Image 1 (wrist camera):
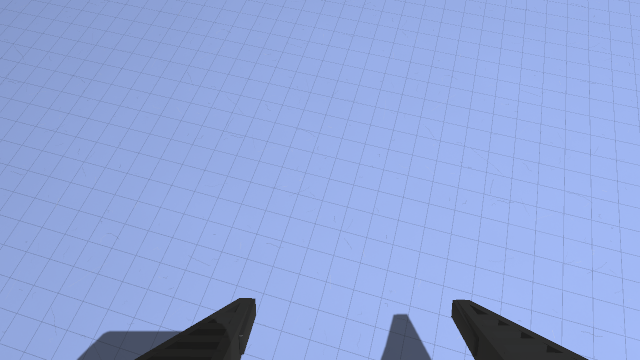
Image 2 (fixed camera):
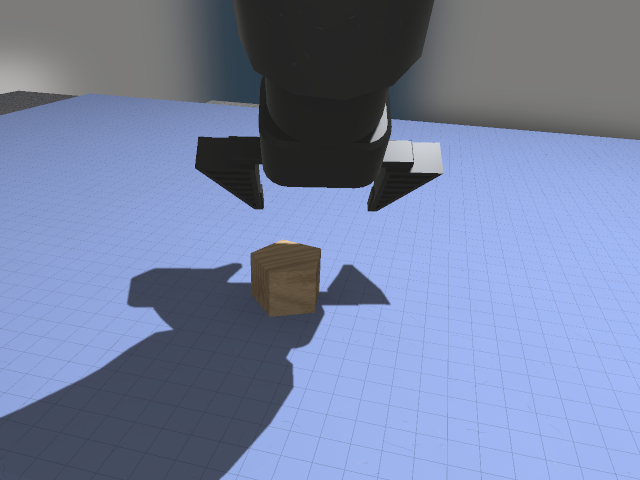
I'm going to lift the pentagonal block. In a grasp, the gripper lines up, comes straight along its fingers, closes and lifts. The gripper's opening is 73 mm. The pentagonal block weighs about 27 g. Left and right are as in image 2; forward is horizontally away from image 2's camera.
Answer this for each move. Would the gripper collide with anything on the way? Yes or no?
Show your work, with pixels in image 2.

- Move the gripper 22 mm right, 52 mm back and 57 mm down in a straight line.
Path of the gripper's tip: (315, 206) to (346, 317)
Height above the table: 50 mm to -8 mm
After 28 mm, a finger hits the pentagonal block at (271, 244).
Answer: Yes
